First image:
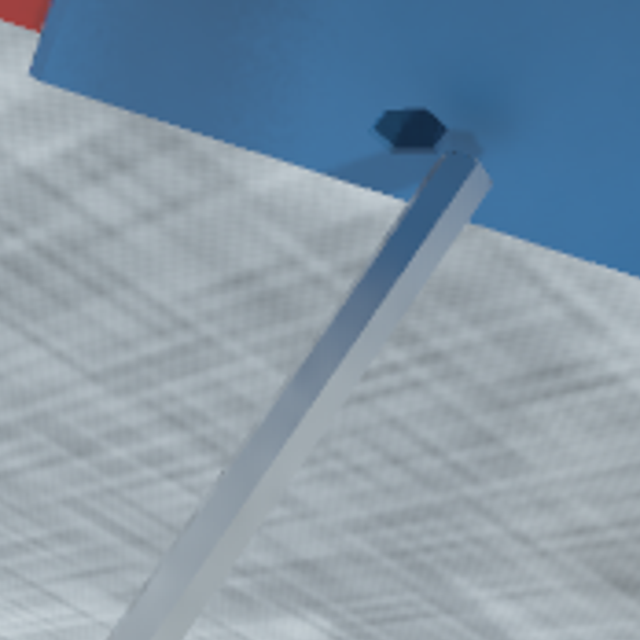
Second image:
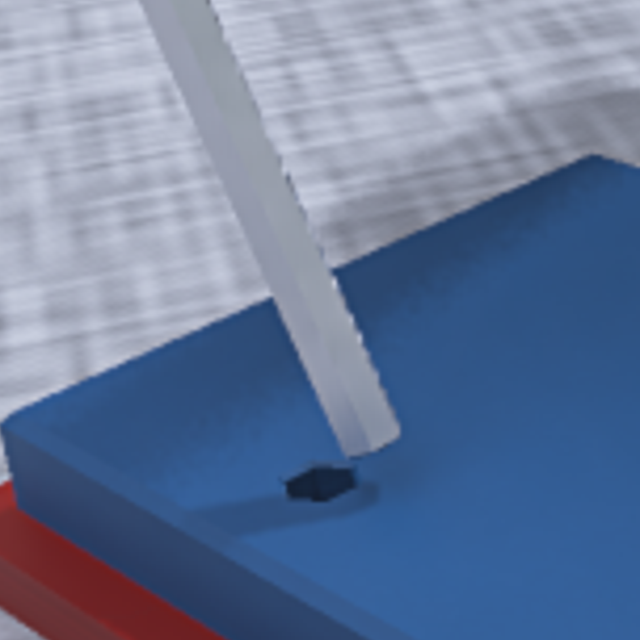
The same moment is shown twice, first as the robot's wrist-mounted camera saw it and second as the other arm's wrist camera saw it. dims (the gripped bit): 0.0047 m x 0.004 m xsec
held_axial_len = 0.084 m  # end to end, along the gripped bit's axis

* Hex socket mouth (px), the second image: (319, 480)
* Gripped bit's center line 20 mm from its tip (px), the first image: (324, 376)

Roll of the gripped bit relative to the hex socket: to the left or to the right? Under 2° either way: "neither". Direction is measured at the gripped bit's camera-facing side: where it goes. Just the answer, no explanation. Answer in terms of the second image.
Left

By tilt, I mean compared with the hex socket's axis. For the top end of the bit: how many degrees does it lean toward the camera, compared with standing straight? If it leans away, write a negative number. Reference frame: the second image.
-12.2°

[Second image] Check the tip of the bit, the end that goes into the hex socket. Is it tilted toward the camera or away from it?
Toward the camera
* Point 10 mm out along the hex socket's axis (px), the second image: (299, 352)
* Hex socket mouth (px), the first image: (409, 132)
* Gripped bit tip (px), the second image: (375, 445)
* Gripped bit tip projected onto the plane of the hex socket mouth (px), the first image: (473, 134)
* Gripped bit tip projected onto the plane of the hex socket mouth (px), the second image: (381, 486)

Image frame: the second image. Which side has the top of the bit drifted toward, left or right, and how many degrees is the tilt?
Left, 14.9°

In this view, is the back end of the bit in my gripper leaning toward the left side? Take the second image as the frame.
Yes
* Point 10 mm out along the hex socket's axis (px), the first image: (384, 244)
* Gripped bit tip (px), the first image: (465, 170)

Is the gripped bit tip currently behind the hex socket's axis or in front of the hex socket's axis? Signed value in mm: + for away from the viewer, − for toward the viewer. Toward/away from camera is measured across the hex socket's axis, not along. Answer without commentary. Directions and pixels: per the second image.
-2.2

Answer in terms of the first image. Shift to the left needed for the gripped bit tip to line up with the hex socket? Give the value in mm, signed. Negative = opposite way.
+4.6
